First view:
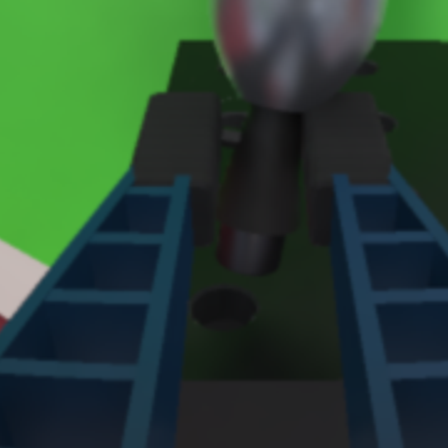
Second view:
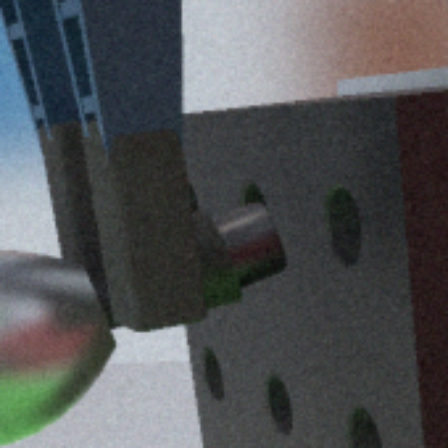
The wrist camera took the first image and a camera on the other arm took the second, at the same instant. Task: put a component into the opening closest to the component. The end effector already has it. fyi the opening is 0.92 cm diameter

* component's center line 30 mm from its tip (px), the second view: [42, 328]
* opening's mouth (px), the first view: [223, 306]
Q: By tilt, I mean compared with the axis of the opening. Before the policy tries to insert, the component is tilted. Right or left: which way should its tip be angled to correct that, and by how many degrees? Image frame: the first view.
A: Right, 10.9 degrees
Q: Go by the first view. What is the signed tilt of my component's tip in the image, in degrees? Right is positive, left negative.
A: -10.9°
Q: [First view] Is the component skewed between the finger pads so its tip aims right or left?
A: left
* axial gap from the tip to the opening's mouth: 8.0 mm
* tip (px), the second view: [272, 236]
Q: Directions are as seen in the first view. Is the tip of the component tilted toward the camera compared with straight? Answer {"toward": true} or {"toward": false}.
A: {"toward": true}
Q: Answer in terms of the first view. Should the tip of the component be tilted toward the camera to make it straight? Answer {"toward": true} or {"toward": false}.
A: {"toward": false}
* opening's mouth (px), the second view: [342, 226]
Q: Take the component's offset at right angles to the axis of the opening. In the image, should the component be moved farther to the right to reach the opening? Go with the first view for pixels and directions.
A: No
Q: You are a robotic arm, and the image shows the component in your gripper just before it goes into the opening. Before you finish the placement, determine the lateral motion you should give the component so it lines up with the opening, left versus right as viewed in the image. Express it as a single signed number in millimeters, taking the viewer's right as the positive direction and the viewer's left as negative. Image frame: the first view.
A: -3.4 mm
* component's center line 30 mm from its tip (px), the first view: [287, 44]
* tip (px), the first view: [247, 261]
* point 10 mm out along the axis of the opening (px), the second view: [268, 238]
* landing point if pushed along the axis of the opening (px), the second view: [330, 226]
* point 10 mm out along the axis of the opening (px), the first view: [221, 250]
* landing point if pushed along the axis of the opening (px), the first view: [247, 305]
